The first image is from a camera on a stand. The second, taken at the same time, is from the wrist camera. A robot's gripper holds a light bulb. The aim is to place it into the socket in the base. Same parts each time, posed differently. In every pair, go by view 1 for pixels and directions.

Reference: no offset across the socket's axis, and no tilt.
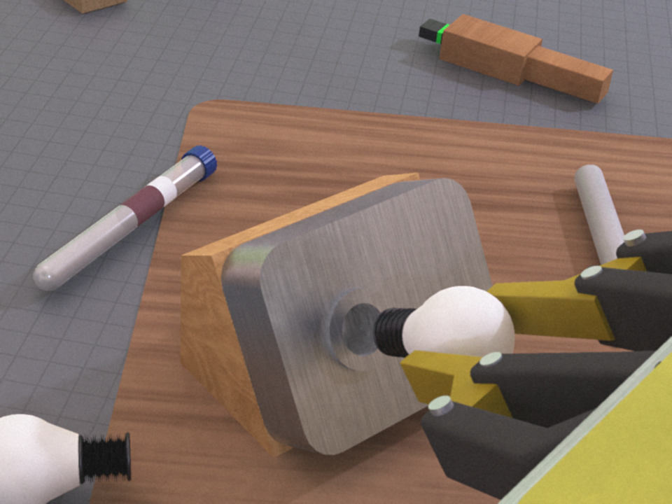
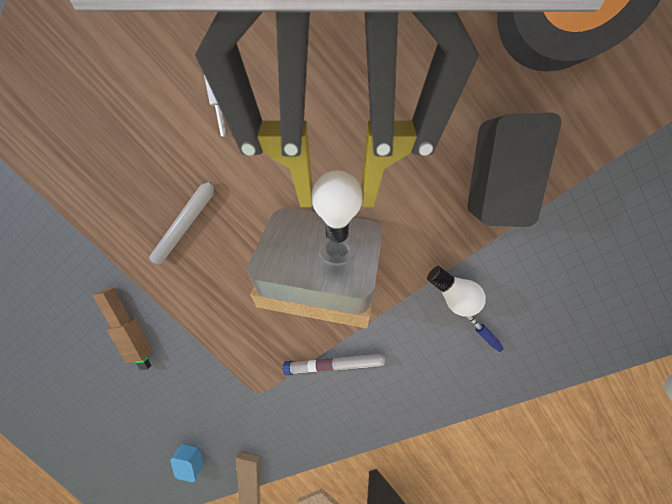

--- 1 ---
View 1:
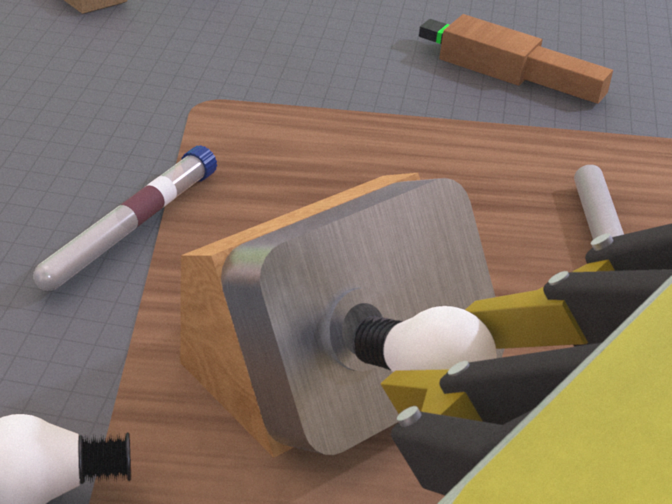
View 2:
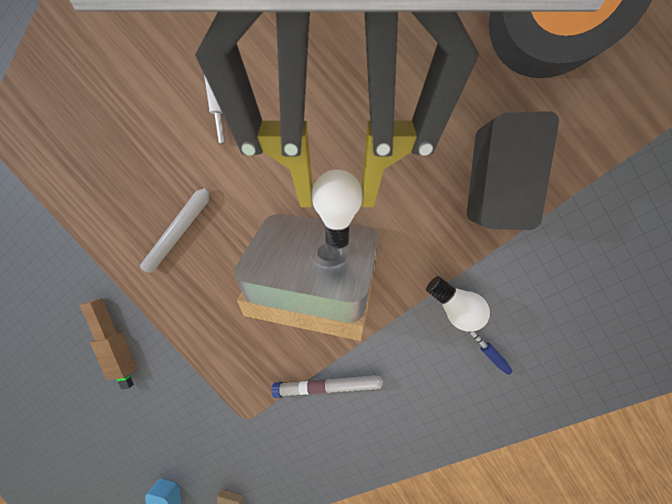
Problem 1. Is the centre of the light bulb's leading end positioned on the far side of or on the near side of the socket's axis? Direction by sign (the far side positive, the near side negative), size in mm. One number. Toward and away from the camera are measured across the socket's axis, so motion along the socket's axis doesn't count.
-3
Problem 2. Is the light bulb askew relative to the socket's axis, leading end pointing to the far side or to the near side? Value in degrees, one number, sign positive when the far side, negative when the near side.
-4.6
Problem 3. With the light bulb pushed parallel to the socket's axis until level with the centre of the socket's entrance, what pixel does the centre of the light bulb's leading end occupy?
(351, 337)
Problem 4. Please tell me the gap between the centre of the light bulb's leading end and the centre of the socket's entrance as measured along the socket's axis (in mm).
7 mm
